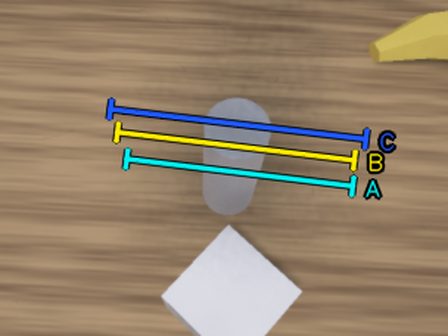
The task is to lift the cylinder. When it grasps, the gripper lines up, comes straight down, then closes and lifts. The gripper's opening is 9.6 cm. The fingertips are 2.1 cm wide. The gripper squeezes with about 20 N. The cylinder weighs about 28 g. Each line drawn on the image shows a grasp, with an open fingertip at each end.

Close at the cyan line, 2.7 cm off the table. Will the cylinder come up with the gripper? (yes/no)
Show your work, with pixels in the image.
Open fingertips: (126, 159) and (352, 186)
Way in: clear.
The fingers overlap it by 4.5 cm from their tips.
Width at the pads: 2.2 cm
Once gripped, the pads press on it head-on.
Weight: about 28 g
Center of mass: (231, 164), 0.0 cm horizontally from the middle of where it's gripped
The pads can hold that.
Answer: yes
